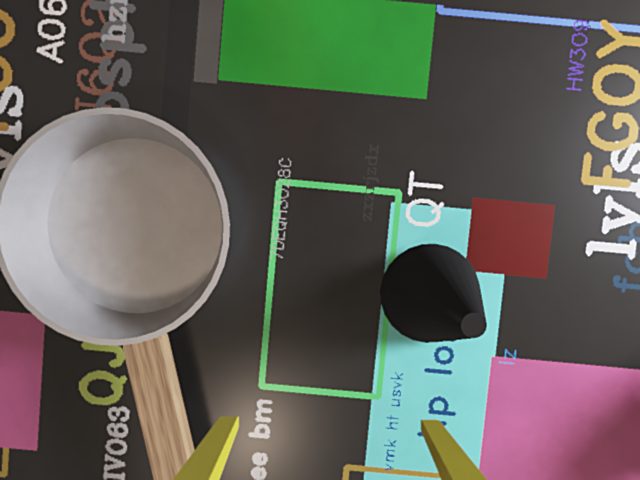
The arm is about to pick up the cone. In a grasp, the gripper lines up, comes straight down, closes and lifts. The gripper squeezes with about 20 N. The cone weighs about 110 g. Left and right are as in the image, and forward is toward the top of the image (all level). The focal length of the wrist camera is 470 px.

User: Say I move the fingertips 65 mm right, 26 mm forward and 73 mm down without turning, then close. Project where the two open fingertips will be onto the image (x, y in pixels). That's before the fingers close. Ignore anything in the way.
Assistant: (392, 308) and (519, 310)

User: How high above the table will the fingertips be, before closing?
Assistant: 64 mm

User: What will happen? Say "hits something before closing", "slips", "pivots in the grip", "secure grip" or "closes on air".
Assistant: secure grip

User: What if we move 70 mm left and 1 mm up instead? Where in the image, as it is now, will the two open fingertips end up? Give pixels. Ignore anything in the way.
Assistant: (42, 421) and (224, 424)

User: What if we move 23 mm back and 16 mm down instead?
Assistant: (246, 459) and (411, 462)
